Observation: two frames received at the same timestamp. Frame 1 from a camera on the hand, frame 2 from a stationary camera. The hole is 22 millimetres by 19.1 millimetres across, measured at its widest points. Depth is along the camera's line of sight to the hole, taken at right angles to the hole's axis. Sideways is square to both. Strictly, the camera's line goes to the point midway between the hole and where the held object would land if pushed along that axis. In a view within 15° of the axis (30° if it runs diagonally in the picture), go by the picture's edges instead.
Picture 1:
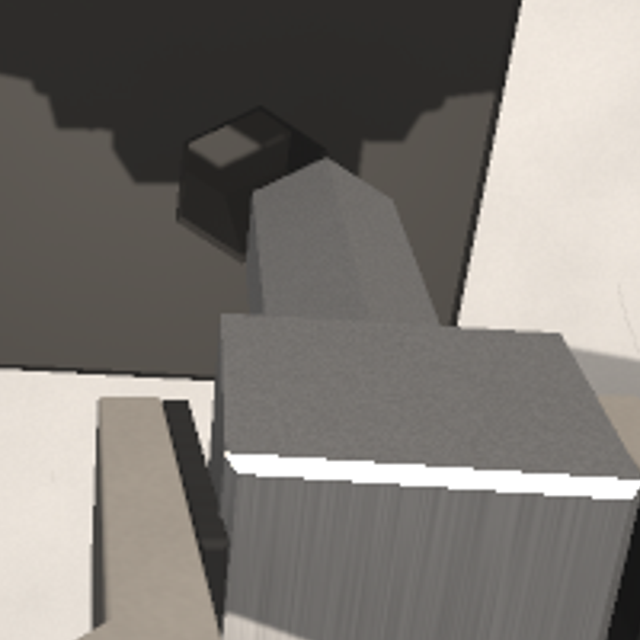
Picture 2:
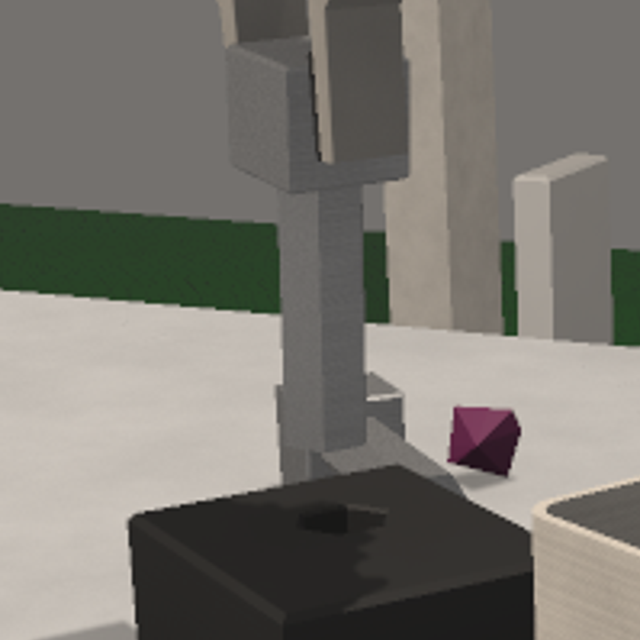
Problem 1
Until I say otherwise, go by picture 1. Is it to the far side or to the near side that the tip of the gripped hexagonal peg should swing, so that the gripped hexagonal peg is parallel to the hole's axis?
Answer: Near side
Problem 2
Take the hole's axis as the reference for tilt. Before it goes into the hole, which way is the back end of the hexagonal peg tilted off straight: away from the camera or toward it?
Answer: The back end is tilted 2° toward the camera.
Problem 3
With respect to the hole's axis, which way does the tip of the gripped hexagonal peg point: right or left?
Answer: Right
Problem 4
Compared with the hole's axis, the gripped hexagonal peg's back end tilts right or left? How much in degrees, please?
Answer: 4° left
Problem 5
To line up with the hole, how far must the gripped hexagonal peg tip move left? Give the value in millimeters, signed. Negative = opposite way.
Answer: 6.1
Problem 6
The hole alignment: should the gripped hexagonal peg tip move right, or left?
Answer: Left
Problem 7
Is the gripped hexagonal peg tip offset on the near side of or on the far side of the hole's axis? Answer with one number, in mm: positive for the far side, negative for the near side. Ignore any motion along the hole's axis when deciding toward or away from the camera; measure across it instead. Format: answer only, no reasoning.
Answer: 3.4
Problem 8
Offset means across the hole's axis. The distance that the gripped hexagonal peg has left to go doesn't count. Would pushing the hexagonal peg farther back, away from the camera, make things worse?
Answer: Yes
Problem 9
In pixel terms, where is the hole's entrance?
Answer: (251, 186)
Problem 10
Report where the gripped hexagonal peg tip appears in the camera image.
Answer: (317, 233)
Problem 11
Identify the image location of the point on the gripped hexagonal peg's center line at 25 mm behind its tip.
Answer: (334, 307)
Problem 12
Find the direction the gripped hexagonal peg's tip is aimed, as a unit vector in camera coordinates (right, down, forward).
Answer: [0.09, -0.43, 0.90]
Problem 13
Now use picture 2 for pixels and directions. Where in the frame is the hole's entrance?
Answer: (343, 518)
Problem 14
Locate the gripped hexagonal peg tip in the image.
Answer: (326, 437)
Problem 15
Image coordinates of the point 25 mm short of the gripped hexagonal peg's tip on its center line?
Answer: (323, 333)
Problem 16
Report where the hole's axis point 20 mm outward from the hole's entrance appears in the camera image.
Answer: (338, 434)
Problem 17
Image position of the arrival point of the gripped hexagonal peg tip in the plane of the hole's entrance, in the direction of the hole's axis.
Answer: (330, 511)
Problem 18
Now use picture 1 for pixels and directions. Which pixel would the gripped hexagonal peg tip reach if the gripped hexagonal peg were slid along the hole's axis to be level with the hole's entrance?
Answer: (299, 190)
